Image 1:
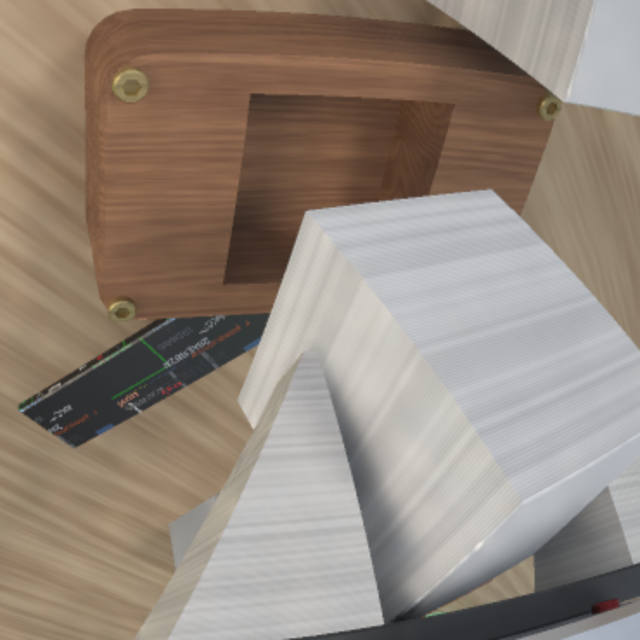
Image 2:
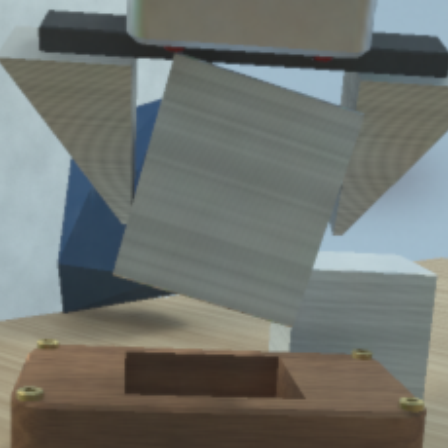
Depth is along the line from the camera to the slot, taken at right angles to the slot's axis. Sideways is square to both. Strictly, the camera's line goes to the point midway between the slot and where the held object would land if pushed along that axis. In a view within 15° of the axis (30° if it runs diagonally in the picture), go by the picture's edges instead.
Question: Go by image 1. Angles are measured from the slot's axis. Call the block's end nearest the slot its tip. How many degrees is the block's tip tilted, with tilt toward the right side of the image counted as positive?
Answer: -8°

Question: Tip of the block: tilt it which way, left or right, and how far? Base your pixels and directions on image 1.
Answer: 8° to the right

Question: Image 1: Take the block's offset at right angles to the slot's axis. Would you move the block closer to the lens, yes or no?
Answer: Yes

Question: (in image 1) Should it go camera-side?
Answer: Yes.

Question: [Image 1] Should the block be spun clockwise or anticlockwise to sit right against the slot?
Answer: anticlockwise

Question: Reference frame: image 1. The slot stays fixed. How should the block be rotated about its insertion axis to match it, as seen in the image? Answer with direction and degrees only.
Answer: counterclockwise 4 degrees

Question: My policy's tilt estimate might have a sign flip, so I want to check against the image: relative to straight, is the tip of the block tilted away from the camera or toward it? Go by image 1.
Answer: The tip is tilted toward the camera.

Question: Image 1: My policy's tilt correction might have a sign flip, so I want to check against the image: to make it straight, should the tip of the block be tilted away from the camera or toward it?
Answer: The tip should be tilted away from the camera.

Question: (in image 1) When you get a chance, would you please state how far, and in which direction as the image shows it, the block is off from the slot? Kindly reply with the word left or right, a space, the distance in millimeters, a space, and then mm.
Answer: left 6 mm

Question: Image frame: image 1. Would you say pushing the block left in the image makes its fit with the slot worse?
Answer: Yes

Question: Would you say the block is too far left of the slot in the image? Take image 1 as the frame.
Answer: Yes
